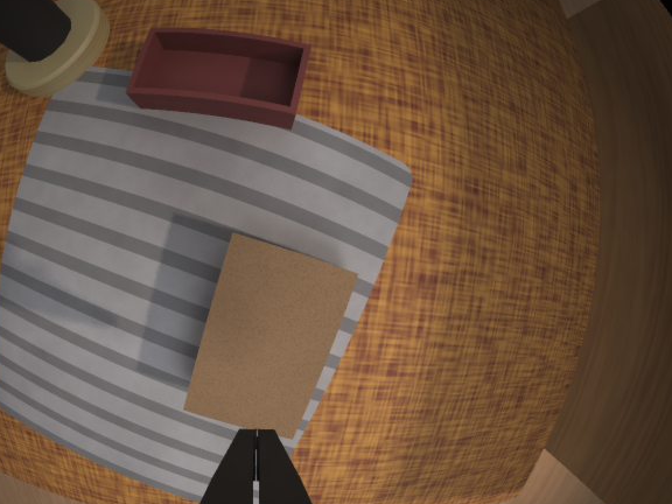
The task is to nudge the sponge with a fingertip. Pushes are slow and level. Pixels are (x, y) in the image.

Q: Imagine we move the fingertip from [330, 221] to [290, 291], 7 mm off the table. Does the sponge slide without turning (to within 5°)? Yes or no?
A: Yes
